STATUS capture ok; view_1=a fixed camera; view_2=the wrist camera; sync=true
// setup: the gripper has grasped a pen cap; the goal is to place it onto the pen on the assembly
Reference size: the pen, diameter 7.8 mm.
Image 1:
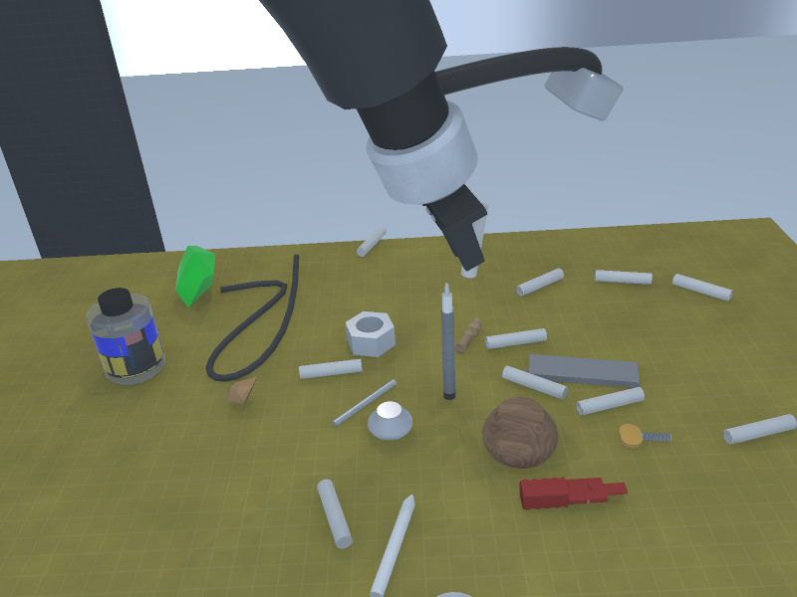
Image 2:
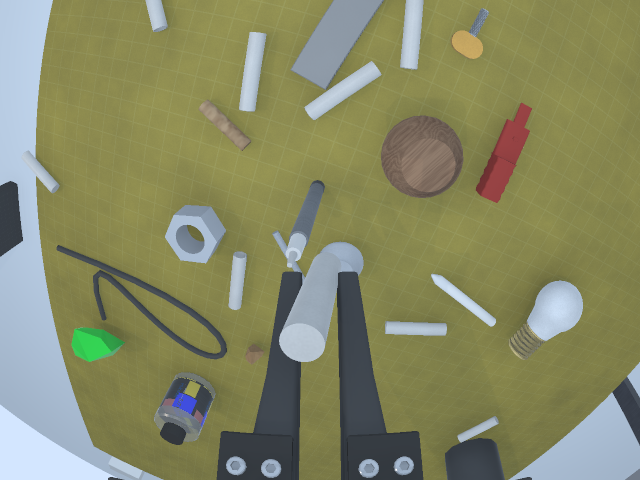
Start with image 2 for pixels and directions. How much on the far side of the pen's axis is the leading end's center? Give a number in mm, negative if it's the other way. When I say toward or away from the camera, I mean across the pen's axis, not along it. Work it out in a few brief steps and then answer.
Image 2: leading end at [326, 265], pen at [289, 265]
Image 1: leading end at [468, 274], pen at [446, 283]
Let g be the gap along the axis, d the offset away from image 2's camera, and s the offset to the right in image 2
s ≈ 14.1 mm
In image 2 it looks -4.3 mm out along the axis: 0.54 g + 0.84 d - 0.07 s = -4.3
In image 1 it looks 6.0 mm out along the axis: 0.85 g - 0.07 d - 0.53 s = 6.0
Solving: g = 14.7 mm, d = -13.4 mm
Final answer: -13.4
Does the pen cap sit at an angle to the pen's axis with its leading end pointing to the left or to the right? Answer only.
Right
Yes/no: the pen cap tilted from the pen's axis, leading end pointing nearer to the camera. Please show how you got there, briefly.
If it were straight, the pen cap would be seen about 31° from end-on
It's seen about 21° from end-on
Its back end leans 31 - 21 = 10° nearer to the camera, so its leading end points further from the camera
Final answer: No
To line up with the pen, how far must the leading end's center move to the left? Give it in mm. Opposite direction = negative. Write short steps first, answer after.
Leading end at [326, 265], pen at [289, 265]
Gap along the axis ≈ 14.7 mm
Pushed straight on, it lands at [329, 247]
Its miss has a component of 34.3 px to the right
Scale that way ≈ 2.43 px/mm
Offset = 34.3 / 2.43 = 14.1 mm
Final answer: 14.1
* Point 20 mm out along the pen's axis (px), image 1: [446, 259]
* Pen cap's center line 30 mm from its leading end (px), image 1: [475, 235]
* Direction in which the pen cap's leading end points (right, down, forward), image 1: [-0.10, 0.88, 0.47]
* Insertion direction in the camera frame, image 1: [0.06, 0.84, 0.54]
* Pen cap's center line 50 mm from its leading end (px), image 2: [303, 338]
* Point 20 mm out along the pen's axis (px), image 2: [279, 292]
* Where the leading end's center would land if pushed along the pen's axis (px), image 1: [468, 292]
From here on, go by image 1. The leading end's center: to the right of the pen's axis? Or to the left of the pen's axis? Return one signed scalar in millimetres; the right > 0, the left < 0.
15.4
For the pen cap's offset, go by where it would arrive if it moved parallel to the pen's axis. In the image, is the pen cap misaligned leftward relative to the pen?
No
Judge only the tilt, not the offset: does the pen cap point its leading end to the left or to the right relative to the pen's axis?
Left
